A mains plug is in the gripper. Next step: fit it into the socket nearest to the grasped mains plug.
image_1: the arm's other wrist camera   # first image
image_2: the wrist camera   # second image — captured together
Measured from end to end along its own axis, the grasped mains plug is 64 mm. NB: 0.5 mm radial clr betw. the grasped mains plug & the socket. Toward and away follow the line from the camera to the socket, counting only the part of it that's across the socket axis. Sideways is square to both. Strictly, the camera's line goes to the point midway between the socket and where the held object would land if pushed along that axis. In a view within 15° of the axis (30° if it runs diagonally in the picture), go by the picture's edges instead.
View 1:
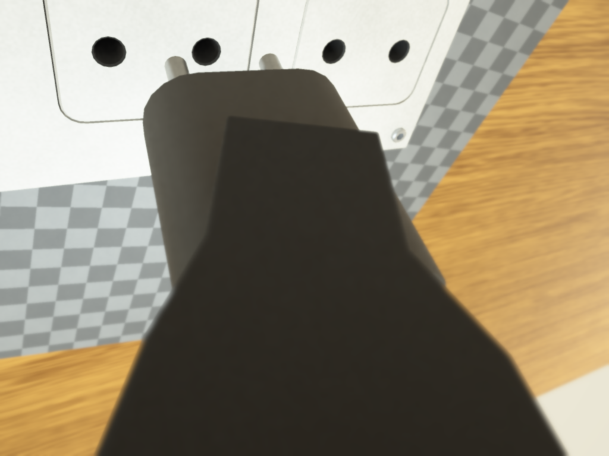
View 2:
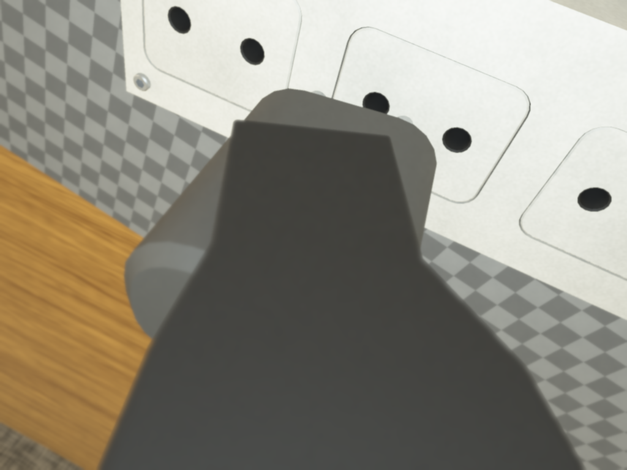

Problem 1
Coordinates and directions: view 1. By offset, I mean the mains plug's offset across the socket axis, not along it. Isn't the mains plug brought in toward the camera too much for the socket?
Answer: No
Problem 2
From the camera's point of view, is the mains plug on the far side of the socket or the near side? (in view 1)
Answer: The far side
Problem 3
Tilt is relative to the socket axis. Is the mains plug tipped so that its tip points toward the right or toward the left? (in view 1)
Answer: Its tip points toward the right.
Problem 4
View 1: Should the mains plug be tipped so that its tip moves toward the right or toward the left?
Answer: Its tip should move toward the left.
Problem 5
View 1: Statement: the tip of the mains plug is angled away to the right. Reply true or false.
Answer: true
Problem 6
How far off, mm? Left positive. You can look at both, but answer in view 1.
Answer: -10.0 mm
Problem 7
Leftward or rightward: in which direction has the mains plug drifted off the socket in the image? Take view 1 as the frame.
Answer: Rightward
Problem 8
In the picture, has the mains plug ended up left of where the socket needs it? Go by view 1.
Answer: No
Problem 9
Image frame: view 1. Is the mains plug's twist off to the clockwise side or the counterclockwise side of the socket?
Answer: counterclockwise
